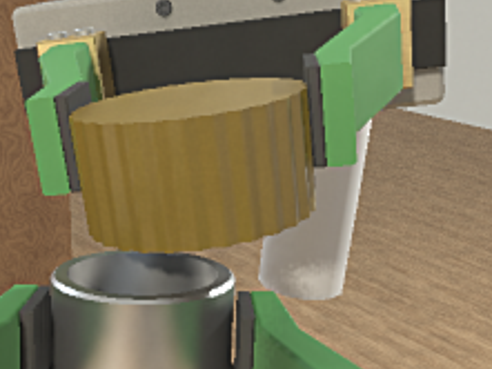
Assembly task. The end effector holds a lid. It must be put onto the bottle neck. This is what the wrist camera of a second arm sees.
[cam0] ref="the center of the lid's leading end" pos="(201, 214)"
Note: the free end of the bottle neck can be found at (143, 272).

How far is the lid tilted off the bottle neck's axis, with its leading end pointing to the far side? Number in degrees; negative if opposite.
3
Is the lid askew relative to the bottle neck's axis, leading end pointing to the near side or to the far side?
far side
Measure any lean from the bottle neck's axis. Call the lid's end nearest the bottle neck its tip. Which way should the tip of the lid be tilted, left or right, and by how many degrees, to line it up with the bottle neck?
Left, 9 degrees
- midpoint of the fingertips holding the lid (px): (190, 132)
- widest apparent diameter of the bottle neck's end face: 177 px
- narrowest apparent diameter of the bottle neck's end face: 50 px
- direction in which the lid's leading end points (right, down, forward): [0.13, 0.93, 0.35]
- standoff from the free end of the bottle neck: 10.3 mm
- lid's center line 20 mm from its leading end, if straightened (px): (205, 101)
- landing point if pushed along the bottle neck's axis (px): (200, 269)
